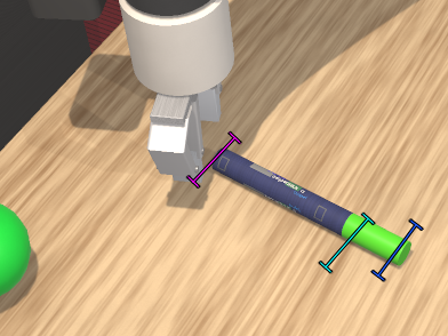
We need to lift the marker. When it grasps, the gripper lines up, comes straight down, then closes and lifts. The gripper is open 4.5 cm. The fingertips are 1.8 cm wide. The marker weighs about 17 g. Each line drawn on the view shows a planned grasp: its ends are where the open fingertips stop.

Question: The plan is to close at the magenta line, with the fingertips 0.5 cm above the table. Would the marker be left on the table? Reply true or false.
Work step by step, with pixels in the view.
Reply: Open fingertips: [193, 181] and [234, 137]
Way in: clear.
The fingers overlap it by 1.2 cm from their tips.
Width at the pads: 1.5 cm
Once gripped, the pads press on it head-on.
Weight: about 17 g
Center of mass: [308, 204], 6.9 cm horizontally from the middle of where it's gripped
The pads can hold that.
Answer: false
